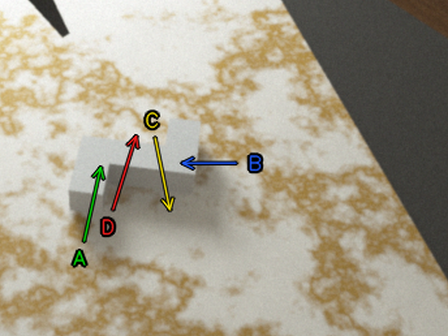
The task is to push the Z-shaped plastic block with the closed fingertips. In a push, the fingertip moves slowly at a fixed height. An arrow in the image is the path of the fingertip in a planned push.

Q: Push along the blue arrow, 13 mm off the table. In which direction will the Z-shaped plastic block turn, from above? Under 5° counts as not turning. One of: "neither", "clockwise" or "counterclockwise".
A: neither
